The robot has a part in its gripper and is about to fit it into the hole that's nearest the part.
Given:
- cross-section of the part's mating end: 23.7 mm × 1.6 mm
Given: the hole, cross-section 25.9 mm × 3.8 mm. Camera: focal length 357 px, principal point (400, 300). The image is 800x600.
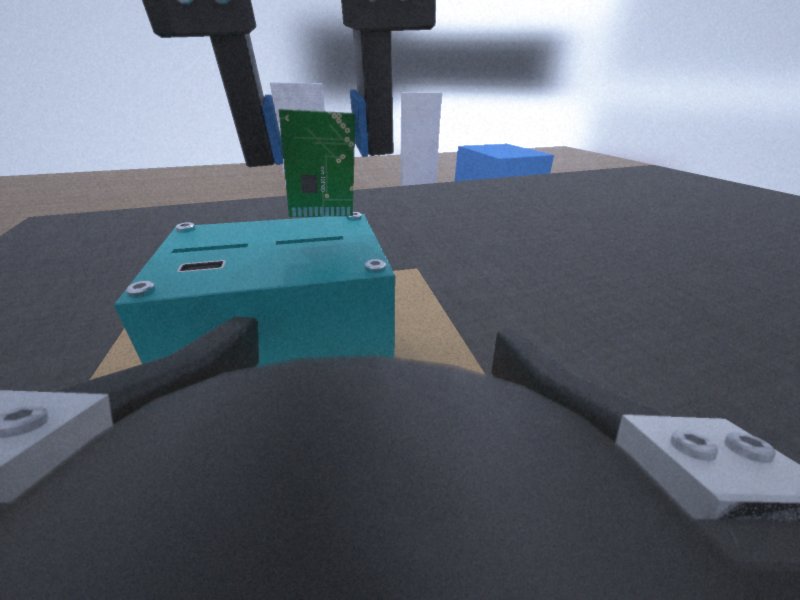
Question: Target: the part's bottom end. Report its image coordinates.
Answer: (321, 215)
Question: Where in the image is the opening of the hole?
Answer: (310, 240)
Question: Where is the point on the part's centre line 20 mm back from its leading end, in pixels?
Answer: (319, 162)
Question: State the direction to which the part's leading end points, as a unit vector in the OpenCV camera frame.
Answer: [-0.11, 0.77, 0.63]
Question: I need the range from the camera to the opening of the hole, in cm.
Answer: 14.6 cm
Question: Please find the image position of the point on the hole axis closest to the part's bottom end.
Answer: (307, 216)
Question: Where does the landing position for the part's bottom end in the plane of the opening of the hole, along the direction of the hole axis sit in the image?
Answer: (323, 239)
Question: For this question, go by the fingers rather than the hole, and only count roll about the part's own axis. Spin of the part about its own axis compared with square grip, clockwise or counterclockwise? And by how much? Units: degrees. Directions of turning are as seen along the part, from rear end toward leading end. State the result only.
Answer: 0°
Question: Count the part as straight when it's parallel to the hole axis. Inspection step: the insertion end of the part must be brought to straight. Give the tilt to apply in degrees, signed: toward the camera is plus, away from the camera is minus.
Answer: 9°
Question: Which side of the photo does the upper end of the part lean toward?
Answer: The right.
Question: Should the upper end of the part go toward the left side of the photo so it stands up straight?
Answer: Yes
